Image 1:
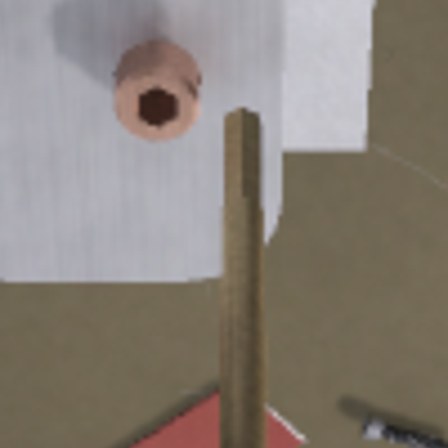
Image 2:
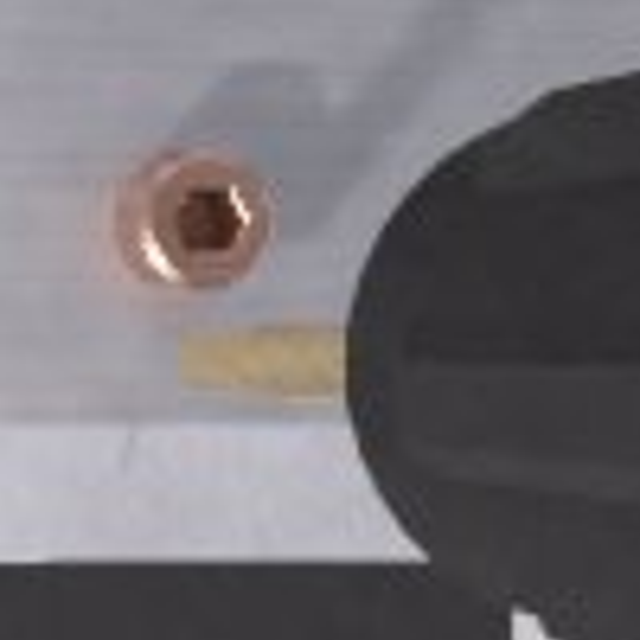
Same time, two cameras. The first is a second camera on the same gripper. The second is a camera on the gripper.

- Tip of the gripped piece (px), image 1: (242, 121)
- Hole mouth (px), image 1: (157, 107)
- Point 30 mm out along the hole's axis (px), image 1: (152, 371)
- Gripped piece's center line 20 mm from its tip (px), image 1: (242, 312)
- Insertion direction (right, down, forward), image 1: [-0.02, -0.78, 0.63]
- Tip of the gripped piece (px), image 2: (207, 360)
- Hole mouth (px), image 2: (210, 221)
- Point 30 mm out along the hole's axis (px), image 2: (518, 198)
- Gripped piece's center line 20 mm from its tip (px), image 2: (349, 361)
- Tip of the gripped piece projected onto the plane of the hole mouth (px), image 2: (198, 359)
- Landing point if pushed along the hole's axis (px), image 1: (242, 112)

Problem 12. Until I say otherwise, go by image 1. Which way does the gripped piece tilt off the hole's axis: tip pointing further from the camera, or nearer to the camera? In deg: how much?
6° nearer

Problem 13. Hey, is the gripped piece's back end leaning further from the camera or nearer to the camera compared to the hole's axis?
Further
